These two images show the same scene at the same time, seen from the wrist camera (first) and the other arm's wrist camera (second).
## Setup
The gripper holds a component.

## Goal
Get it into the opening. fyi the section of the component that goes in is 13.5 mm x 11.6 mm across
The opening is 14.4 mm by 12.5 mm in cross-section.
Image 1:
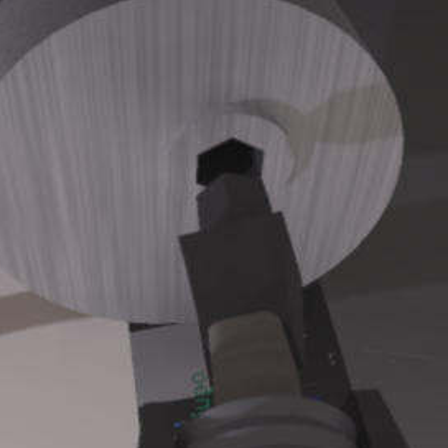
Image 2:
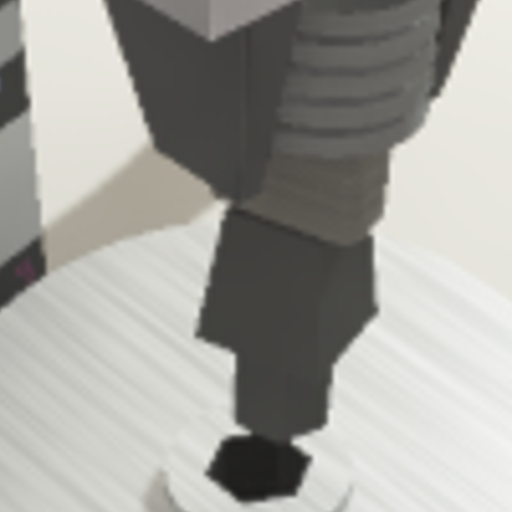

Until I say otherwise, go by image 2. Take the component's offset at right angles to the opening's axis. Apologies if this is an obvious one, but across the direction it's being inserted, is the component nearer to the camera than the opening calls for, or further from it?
nearer
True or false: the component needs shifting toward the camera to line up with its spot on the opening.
False
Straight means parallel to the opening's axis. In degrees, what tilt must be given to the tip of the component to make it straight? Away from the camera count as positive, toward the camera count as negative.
+3°
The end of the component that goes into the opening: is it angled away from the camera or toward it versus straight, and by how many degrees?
Toward the camera, 3°
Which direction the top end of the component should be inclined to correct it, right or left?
It should be inclined to the left.
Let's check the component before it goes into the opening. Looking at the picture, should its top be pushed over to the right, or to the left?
Left
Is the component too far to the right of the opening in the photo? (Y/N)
Y
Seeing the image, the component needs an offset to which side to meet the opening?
The left
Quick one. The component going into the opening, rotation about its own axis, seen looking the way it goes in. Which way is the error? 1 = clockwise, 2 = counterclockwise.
2
